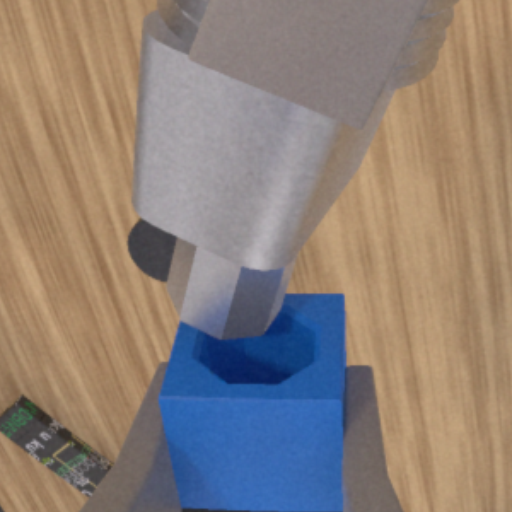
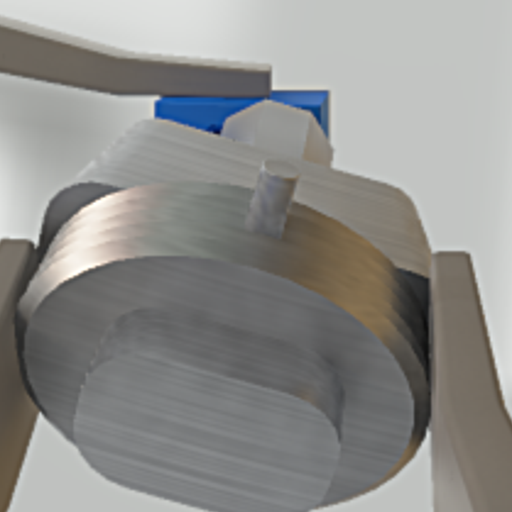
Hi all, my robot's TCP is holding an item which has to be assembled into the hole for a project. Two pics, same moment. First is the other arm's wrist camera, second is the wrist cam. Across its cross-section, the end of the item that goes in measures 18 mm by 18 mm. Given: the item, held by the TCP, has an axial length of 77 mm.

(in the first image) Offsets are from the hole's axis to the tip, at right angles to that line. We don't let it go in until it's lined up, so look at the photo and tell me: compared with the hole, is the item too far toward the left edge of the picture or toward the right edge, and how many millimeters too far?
Toward the left edge, 5.1 mm

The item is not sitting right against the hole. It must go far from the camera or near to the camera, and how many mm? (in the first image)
Near to the camera, by 7.6 mm.

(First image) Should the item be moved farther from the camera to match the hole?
No

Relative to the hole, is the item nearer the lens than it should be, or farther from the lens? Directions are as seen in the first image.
Farther

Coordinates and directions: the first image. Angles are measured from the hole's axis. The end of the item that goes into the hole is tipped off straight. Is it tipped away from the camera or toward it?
away

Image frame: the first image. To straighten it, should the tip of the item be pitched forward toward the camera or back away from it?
The tip should be pitched forward toward the camera.

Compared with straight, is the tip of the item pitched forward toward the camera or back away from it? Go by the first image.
The tip is pitched back away from the camera.

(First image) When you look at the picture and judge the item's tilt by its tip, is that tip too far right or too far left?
The tip is too far left.

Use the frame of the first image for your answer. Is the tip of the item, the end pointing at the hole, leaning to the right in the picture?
No

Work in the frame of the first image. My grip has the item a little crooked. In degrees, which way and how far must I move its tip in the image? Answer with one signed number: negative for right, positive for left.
-16.9°
